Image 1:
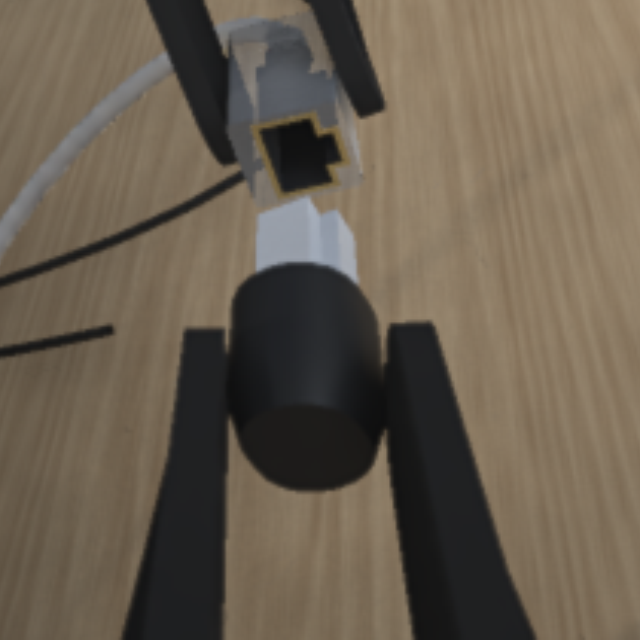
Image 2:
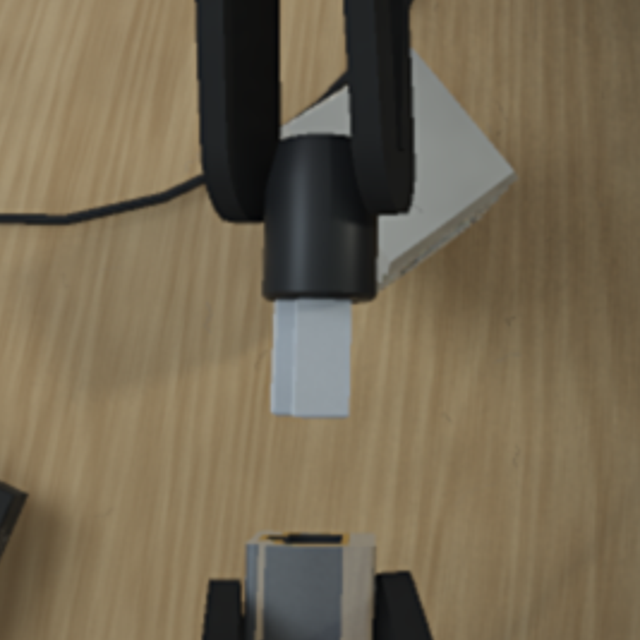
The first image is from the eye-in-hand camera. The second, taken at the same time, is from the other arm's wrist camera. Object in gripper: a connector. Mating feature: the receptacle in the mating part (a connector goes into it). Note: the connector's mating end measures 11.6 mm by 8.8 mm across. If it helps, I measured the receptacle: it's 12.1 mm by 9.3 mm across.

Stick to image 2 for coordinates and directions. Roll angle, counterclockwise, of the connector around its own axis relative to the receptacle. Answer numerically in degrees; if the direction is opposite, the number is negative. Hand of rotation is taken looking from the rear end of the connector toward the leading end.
10
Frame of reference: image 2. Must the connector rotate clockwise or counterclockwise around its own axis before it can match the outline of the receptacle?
Clockwise
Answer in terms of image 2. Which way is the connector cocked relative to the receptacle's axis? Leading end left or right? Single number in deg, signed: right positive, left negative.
-1
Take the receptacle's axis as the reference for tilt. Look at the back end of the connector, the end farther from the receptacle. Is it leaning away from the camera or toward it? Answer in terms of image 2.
Toward it
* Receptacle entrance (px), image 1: (296, 156)
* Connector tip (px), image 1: (303, 236)
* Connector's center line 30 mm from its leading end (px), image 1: (307, 409)
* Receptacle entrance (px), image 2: (313, 539)
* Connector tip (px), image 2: (315, 414)
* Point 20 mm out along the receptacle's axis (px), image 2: (317, 387)
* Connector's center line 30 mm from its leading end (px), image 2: (321, 188)
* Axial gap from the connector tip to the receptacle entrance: 16 mm
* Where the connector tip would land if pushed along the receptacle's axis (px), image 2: (312, 539)
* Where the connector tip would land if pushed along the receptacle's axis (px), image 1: (297, 156)
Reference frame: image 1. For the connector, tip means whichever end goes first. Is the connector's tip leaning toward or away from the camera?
It's leaning away from the camera.
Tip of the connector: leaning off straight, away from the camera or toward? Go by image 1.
Away
